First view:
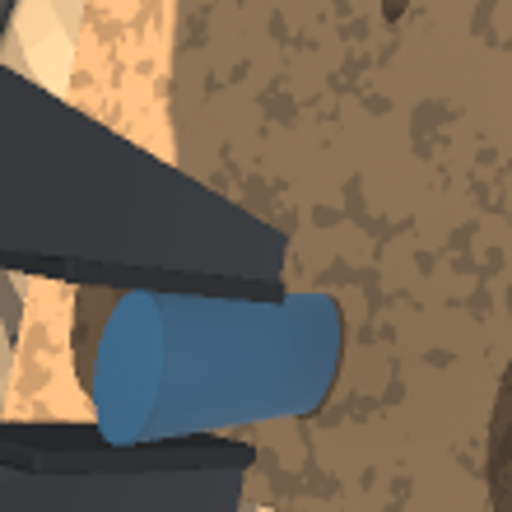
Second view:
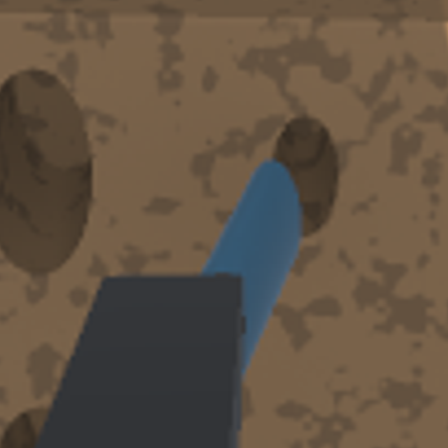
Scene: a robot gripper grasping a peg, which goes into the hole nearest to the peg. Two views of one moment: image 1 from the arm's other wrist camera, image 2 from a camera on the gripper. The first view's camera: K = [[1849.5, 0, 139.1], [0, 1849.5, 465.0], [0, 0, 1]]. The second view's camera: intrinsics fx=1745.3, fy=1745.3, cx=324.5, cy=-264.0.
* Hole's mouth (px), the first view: (313, 357)
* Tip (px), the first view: (311, 353)
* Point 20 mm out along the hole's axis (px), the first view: (211, 351)
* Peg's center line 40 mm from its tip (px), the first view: (166, 365)
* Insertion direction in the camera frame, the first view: [0.57, -0.02, 0.82]
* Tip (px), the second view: (273, 218)
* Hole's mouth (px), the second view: (304, 178)
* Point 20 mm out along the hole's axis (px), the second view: (302, 292)
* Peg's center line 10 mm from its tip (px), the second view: (246, 273)
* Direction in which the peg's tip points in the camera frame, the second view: [0.22, -0.25, 0.94]
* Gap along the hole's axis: 6 mm
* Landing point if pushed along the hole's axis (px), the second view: (274, 186)
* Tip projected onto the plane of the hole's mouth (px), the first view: (339, 354)
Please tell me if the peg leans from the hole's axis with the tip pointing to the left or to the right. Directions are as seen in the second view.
Right
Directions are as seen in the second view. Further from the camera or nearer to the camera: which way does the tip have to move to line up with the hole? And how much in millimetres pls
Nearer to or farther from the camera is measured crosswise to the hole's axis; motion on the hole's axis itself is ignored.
Nearer, 1 mm
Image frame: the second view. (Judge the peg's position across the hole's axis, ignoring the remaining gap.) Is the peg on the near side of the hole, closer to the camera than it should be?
No
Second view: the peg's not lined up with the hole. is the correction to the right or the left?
to the right
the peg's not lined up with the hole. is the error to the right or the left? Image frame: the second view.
to the left
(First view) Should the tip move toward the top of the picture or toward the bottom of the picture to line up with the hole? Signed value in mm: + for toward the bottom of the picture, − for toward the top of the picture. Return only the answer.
0
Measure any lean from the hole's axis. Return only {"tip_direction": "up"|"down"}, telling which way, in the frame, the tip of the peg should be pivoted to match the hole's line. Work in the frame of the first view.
{"tip_direction": "down"}
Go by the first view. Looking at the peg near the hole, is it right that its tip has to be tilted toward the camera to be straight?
Yes
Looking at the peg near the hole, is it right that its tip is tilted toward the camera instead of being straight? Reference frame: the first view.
No
